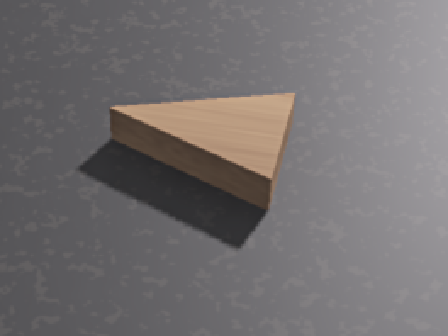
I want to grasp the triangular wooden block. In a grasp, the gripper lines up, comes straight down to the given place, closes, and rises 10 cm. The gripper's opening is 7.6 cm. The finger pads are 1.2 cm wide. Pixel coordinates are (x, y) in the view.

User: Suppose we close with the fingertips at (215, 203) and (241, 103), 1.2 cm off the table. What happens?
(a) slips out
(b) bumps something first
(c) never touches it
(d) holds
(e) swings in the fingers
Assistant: d
